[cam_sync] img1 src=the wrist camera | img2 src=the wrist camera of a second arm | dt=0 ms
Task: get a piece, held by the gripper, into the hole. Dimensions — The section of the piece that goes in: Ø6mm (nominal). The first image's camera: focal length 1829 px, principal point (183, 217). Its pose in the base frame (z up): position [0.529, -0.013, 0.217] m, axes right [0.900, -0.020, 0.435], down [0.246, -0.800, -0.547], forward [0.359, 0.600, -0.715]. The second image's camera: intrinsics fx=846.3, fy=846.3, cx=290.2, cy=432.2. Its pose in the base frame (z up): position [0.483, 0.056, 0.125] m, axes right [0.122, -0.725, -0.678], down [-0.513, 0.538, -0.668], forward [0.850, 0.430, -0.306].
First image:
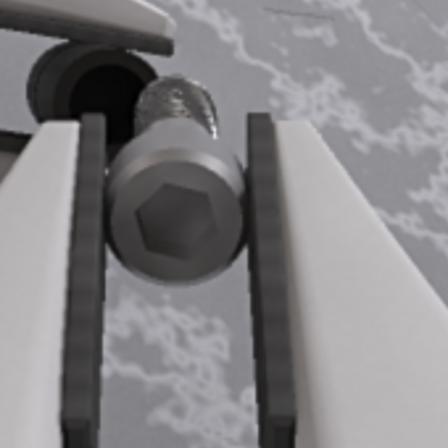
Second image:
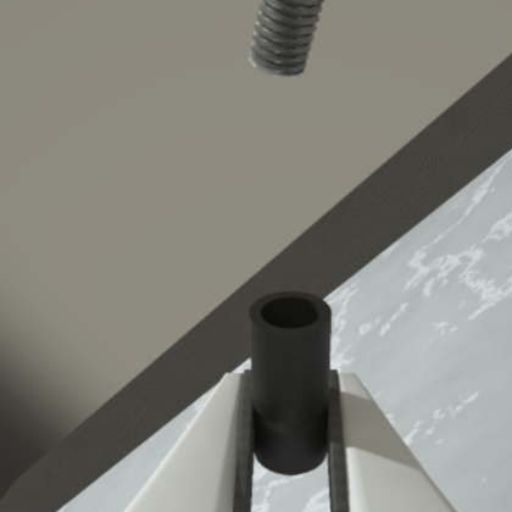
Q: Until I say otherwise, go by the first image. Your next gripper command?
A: Swing the piece's rear end 10.2 degrees right and 13.3 degrees up in the image, pivoting on its tip. Move the piece 1 mm left and 1 mm down in the image. Then push it straight in.
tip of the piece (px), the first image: (175, 112)
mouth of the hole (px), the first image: (109, 105)
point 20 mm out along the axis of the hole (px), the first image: (148, 121)
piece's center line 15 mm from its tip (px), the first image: (176, 179)
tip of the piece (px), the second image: (276, 64)
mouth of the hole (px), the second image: (290, 312)
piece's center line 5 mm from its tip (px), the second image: (288, 15)
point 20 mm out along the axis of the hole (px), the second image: (289, 152)
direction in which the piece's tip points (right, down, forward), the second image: [-0.26, 0.65, 0.72]
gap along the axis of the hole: 29 mm
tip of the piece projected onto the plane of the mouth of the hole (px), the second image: (279, 311)
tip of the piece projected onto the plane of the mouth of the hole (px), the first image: (115, 90)
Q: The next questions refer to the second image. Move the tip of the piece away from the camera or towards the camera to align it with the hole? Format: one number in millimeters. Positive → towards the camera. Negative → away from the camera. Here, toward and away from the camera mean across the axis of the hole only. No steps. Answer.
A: 0
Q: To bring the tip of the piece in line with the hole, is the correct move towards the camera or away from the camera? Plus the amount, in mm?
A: 0 mm
